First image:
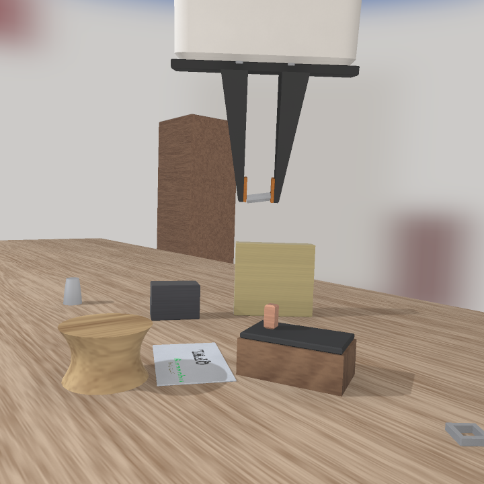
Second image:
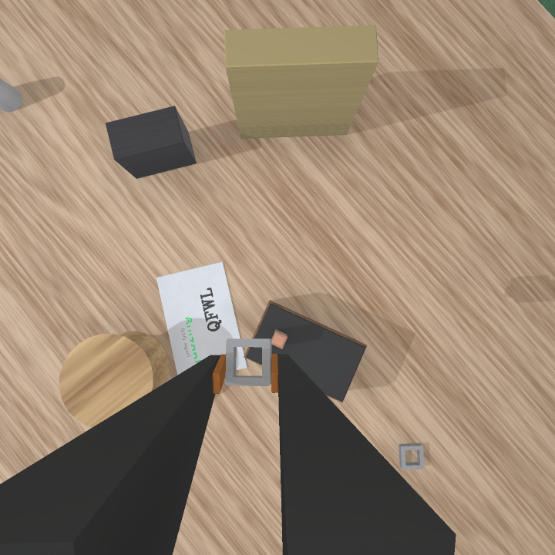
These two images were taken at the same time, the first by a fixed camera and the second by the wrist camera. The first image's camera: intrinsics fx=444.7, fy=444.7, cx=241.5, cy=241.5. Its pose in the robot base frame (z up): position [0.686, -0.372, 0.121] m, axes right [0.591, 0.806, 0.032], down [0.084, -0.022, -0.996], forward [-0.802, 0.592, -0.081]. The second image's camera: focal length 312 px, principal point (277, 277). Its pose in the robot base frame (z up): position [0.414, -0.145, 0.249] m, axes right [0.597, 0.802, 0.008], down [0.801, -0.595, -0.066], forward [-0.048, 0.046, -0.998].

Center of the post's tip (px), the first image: (271, 304)
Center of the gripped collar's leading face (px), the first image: (258, 200)
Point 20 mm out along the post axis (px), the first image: (272, 277)
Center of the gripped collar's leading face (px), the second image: (250, 361)
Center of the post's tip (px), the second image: (279, 340)
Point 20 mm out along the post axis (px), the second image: (279, 345)
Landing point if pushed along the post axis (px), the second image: (259, 336)
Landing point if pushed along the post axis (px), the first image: (255, 303)

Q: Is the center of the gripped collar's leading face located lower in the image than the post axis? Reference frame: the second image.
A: No

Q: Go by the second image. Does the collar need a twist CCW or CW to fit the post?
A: It needs a 25.1° twist CW.

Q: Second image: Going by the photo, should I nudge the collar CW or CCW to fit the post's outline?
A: Nudge it 25.1° CW.

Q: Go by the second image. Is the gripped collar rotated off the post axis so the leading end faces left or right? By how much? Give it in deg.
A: Right, 8.6°

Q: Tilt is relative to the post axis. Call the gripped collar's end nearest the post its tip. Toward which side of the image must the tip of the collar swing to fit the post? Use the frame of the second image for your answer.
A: Left

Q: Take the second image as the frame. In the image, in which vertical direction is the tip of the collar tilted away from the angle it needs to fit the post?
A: Down

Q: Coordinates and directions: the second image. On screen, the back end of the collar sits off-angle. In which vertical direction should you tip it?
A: Down

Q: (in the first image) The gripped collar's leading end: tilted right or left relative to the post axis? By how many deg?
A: Right, 8.8°

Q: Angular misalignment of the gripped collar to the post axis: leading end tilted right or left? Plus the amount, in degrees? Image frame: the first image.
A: Right, 8.8°

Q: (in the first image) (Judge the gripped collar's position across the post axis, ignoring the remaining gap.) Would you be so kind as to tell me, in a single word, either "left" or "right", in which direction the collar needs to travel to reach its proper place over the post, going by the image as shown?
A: right

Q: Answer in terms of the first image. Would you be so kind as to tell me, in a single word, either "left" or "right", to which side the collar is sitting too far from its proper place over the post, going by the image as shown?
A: left
